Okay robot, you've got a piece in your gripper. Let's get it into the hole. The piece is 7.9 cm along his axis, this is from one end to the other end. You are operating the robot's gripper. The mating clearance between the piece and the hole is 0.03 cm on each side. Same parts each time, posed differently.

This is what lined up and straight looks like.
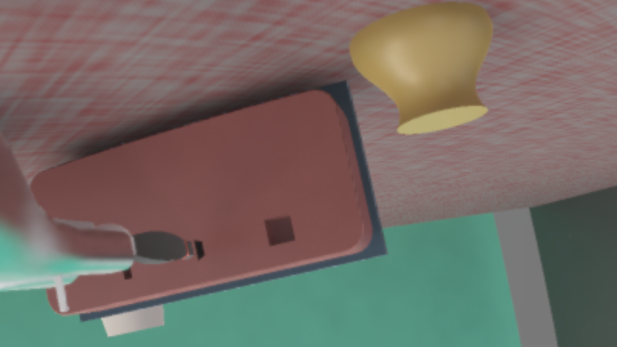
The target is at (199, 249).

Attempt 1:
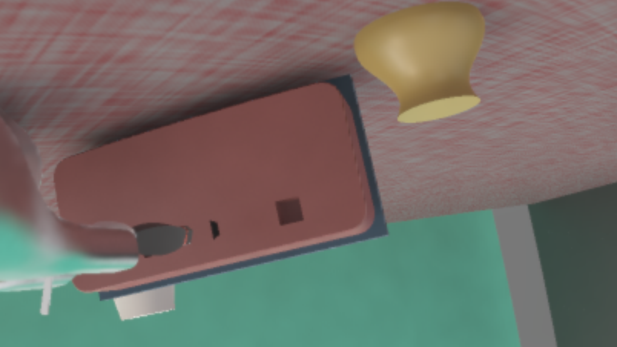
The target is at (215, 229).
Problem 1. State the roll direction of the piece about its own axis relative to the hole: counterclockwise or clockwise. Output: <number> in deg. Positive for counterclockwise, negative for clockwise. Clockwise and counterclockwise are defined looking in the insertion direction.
-24
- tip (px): (189, 236)

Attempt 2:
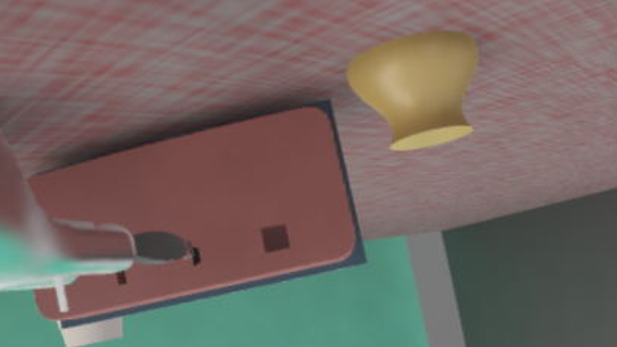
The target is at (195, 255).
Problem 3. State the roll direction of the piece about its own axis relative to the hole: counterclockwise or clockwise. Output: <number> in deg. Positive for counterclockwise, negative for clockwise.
0
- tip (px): (189, 249)

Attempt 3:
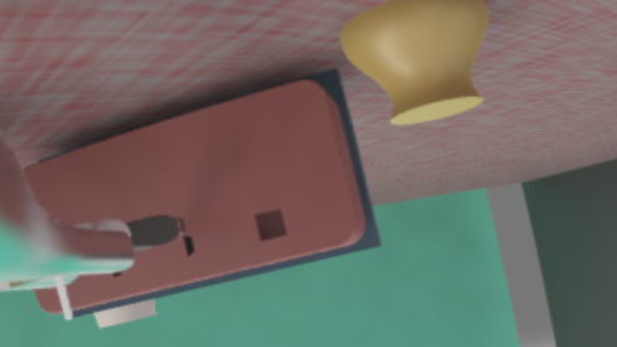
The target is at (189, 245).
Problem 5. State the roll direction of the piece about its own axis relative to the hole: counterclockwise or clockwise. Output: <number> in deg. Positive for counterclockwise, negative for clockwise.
0
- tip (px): (182, 225)

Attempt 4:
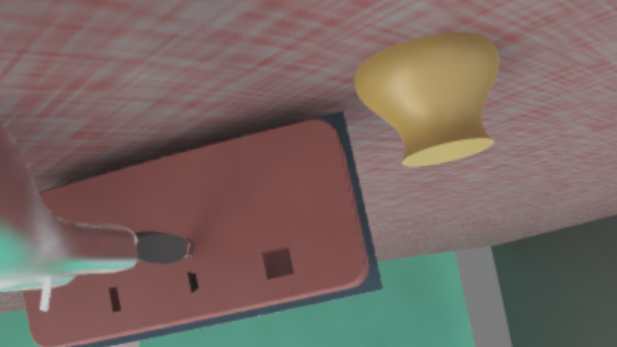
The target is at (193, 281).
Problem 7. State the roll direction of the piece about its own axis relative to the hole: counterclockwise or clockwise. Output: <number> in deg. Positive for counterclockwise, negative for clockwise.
-23
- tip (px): (191, 248)
